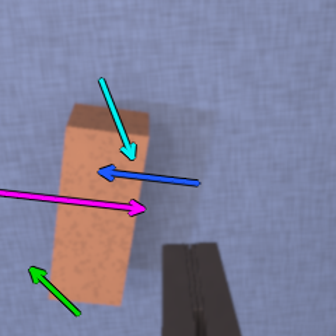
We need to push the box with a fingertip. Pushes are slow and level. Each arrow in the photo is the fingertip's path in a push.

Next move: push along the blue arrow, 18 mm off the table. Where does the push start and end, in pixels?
From (197, 183) to (101, 171)

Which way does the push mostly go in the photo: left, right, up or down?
left

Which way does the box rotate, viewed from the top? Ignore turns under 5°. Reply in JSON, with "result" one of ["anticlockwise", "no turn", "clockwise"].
{"result": "anticlockwise"}
